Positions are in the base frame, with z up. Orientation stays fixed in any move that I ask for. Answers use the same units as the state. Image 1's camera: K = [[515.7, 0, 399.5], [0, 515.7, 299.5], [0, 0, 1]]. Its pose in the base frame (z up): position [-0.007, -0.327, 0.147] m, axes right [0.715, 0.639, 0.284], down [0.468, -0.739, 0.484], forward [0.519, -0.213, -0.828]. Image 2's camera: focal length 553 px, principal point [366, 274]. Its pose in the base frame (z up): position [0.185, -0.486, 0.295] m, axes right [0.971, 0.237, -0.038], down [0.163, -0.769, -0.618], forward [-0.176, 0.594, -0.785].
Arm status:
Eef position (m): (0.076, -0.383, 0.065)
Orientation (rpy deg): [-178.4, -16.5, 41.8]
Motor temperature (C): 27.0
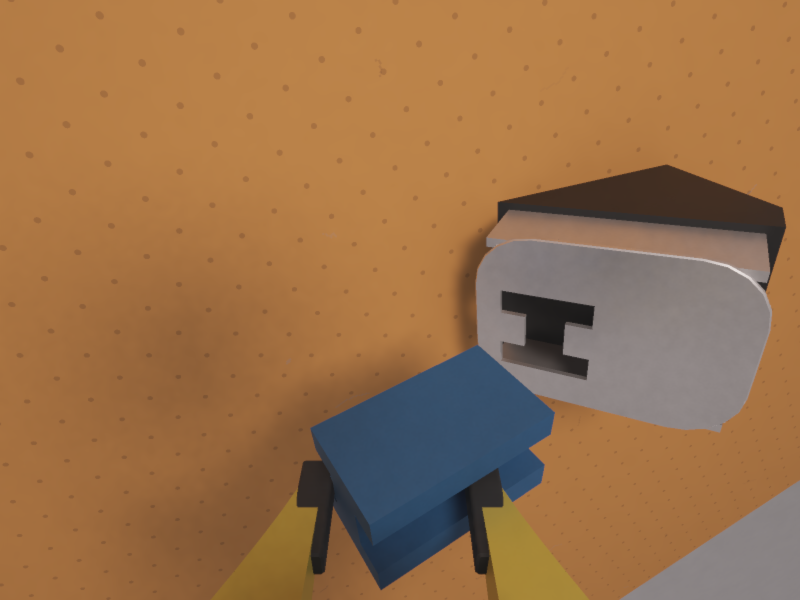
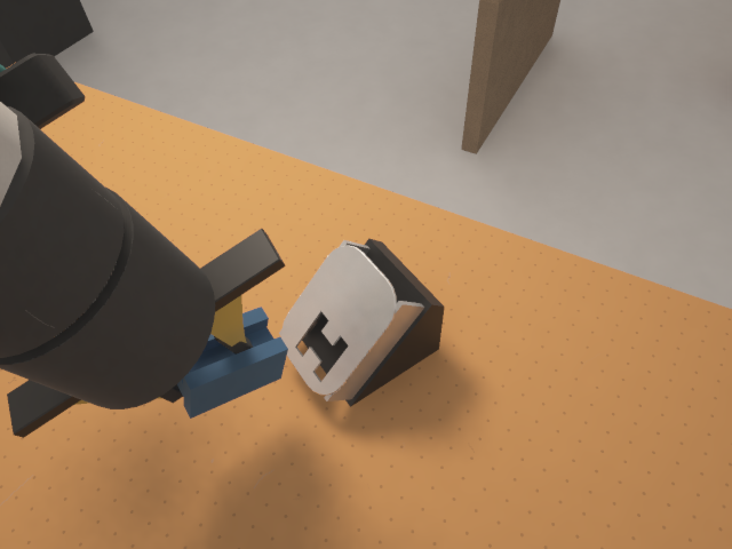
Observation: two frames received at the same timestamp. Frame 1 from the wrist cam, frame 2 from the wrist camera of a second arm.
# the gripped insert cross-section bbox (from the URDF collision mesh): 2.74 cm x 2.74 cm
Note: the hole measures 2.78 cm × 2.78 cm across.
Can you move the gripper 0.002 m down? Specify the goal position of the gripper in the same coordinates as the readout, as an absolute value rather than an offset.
(0.076, -0.383, 0.063)
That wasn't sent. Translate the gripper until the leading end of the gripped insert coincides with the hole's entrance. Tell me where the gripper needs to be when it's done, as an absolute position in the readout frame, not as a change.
(0.094, -0.365, 0.038)
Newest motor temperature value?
27.0 C
